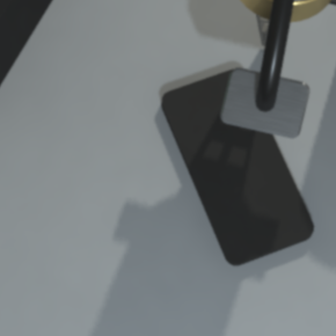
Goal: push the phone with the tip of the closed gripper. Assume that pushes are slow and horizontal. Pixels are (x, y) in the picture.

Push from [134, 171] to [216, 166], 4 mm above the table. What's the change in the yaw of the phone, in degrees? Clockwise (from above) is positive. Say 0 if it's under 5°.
0
